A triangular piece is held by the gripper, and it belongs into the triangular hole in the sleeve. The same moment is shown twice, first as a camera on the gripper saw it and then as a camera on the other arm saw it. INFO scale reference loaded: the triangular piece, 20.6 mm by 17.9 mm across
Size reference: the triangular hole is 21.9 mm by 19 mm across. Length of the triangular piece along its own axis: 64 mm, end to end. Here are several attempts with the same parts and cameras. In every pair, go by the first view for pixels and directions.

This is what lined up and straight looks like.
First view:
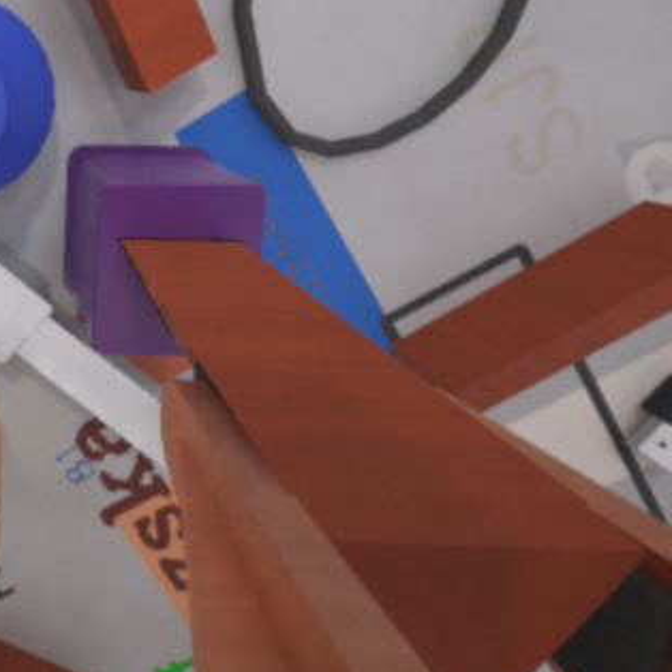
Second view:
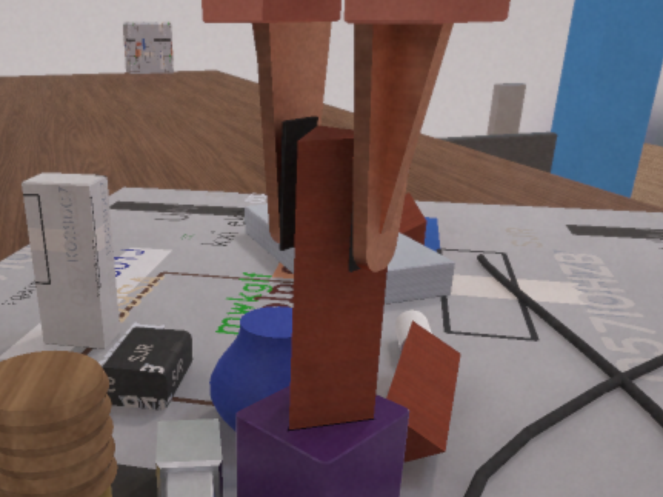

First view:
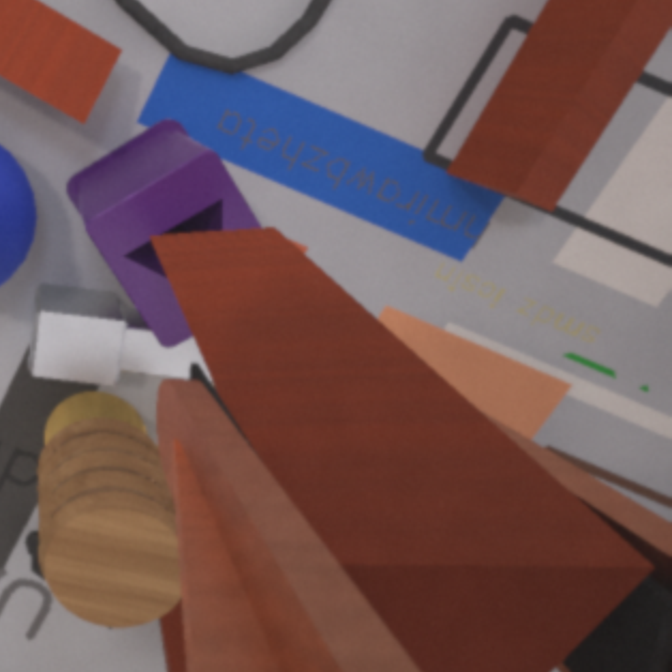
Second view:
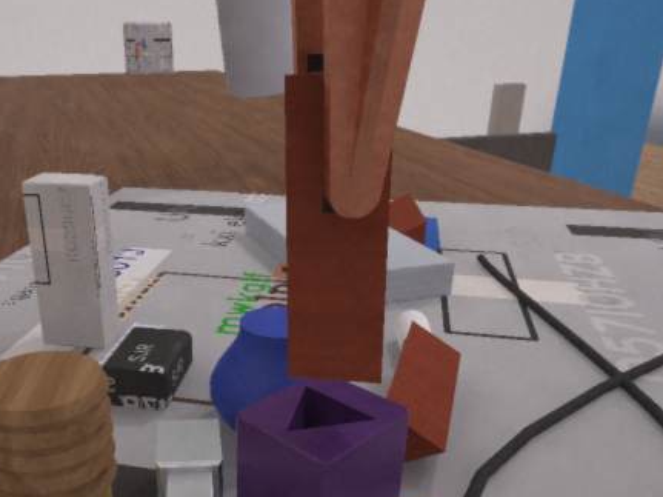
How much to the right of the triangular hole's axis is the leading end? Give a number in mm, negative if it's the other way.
1

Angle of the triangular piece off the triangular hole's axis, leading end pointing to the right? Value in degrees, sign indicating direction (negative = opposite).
3

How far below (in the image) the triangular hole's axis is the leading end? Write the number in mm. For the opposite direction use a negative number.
-2

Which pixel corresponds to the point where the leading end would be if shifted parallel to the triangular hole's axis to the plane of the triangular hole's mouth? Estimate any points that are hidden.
(193, 242)

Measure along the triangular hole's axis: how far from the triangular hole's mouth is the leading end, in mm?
12 mm
